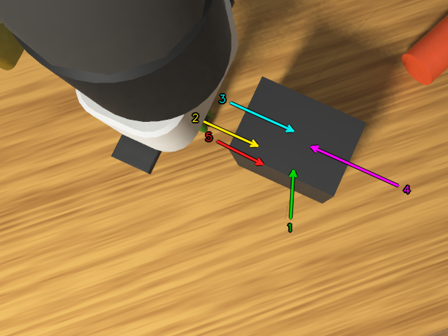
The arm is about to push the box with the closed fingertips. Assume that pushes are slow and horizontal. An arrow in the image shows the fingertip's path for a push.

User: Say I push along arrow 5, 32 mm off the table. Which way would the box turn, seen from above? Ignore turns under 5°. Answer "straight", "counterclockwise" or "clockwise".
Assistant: counterclockwise
